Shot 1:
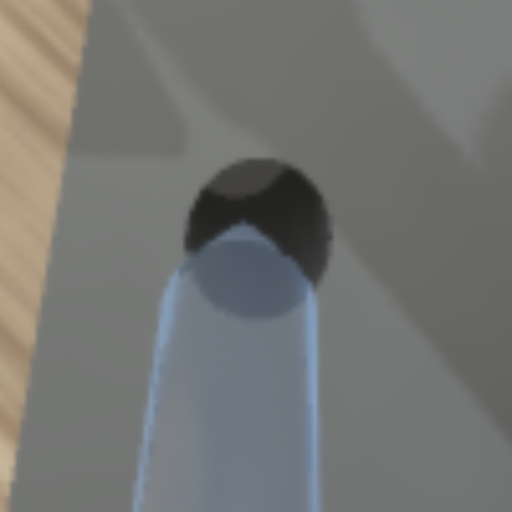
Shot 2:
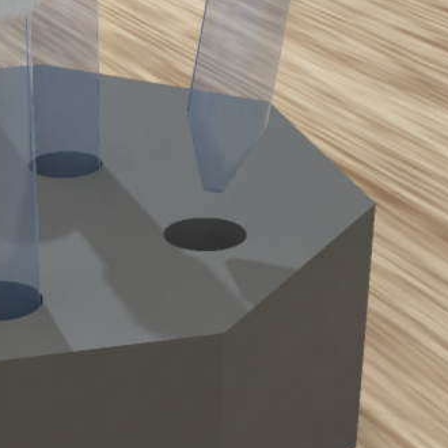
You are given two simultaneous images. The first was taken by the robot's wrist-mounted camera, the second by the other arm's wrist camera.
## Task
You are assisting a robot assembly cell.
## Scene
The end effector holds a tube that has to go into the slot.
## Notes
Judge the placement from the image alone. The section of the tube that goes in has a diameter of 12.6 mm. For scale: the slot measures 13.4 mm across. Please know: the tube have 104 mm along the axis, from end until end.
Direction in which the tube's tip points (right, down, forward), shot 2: [-0.14, 0.95, 0.29]
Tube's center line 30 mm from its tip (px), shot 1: [229, 474]
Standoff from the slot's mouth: 8.5 mm
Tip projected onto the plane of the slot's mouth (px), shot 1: [239, 217]
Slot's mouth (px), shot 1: [258, 238]
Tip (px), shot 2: [213, 190]
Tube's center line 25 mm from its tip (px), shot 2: [242, 29]
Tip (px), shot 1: [243, 242]
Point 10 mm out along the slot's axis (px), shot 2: [206, 176]

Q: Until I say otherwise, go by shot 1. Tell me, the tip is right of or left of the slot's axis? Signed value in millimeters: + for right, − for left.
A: -1.8

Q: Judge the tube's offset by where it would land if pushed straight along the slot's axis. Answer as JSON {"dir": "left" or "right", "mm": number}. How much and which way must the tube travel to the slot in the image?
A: {"dir": "right", "mm": 1.8}
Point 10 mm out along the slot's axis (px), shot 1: [264, 268]

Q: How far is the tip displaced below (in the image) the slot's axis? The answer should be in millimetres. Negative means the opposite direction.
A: -1.8

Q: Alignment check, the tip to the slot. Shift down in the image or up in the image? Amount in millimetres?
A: Down, 1.8 mm
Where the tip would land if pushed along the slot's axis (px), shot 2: [211, 239]

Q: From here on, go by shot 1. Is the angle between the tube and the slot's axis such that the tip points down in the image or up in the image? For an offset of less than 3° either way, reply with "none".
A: Up

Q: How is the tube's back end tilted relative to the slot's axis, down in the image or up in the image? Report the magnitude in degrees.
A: Down, 15°
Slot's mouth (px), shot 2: [204, 234]

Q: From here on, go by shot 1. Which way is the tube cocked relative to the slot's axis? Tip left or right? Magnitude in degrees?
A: Right, 4°

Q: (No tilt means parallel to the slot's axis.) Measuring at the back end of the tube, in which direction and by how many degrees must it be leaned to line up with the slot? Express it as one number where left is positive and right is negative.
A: -4°

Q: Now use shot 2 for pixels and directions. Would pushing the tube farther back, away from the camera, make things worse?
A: No

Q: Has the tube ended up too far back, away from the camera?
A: No
